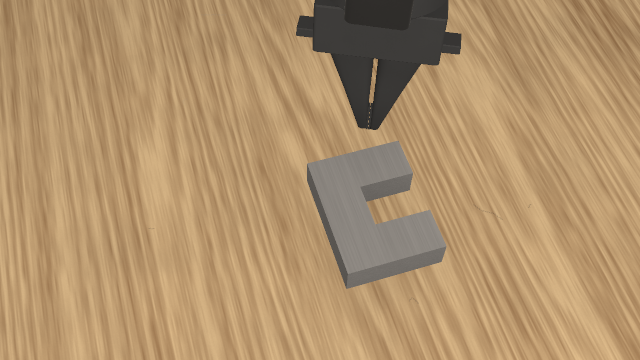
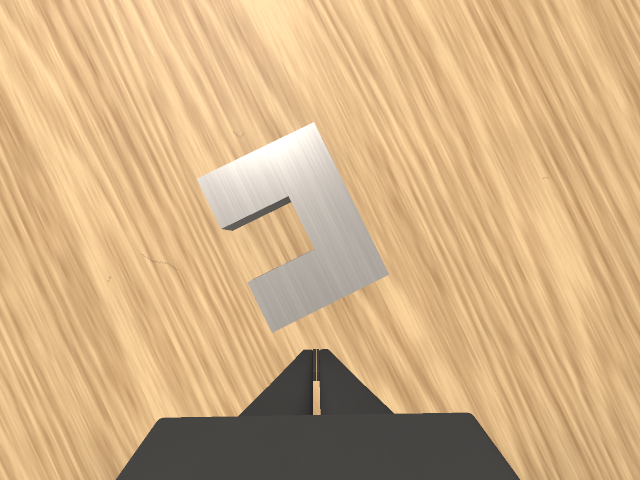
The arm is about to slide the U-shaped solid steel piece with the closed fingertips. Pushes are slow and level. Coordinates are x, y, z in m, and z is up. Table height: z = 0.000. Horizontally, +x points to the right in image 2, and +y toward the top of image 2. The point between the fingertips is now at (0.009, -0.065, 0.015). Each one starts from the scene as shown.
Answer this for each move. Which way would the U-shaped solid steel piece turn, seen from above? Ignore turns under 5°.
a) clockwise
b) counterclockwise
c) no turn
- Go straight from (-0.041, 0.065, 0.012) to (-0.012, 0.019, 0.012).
c
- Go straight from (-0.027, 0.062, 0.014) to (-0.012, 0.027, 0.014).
c
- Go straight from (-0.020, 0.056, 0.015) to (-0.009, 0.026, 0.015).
c
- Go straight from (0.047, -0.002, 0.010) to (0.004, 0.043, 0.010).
b
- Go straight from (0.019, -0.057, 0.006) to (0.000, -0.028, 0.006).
a
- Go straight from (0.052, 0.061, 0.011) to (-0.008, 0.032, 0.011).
b
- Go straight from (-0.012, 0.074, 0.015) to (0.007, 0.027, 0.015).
a
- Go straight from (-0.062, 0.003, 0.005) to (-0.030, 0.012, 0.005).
a
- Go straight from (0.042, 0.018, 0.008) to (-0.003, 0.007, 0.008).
b
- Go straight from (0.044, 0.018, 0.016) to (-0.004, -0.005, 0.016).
c
